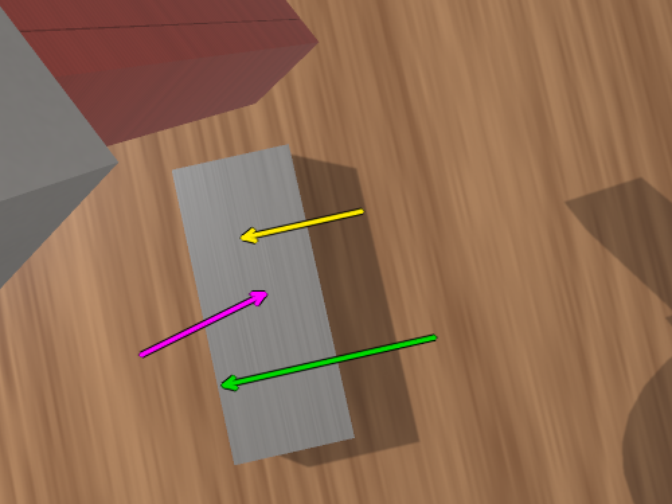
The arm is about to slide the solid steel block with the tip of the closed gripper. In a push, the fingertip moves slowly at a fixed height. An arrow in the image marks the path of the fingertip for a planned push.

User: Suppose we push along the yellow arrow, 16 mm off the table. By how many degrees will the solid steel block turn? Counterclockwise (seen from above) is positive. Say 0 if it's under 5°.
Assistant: 34
